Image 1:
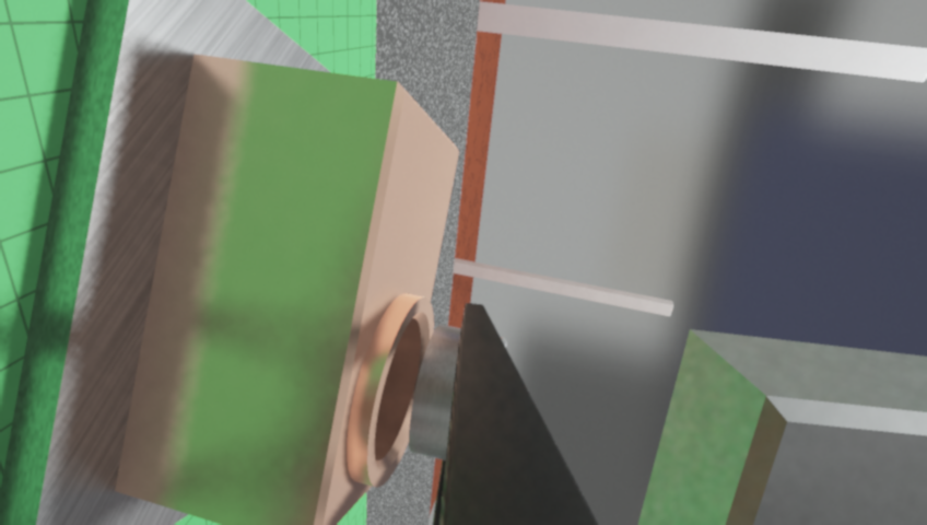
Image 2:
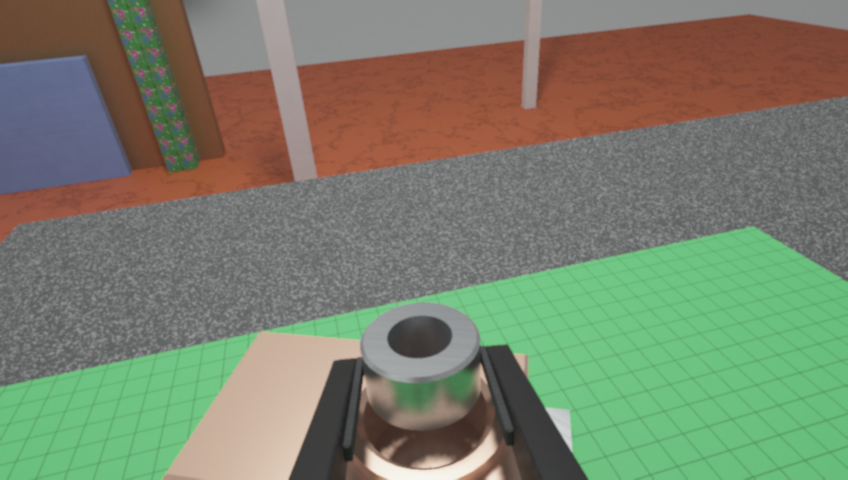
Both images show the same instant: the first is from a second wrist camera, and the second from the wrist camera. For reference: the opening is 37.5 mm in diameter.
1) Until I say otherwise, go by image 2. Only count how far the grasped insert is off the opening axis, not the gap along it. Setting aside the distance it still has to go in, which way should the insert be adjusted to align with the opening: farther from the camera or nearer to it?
Nearer

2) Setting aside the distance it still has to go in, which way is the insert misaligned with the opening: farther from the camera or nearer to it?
Farther

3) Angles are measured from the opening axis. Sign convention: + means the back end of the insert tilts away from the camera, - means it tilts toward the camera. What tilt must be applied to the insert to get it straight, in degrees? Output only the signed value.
-3

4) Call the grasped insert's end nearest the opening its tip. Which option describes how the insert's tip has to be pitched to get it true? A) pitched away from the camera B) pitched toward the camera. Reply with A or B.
A
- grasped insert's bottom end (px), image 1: [427, 386]
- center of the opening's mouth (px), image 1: [405, 389]
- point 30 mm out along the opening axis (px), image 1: [517, 416]
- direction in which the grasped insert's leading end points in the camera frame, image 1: [-0.97, -0.18, 0.14]
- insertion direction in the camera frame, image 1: [-0.96, -0.19, 0.19]
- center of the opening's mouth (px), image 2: [424, 406]
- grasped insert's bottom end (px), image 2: [423, 383]
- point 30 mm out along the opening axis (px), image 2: [418, 331]
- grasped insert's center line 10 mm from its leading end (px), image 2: [421, 358]
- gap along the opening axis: 4.8 mm
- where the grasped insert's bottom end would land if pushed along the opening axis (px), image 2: [424, 394]
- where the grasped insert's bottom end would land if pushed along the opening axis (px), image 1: [410, 382]
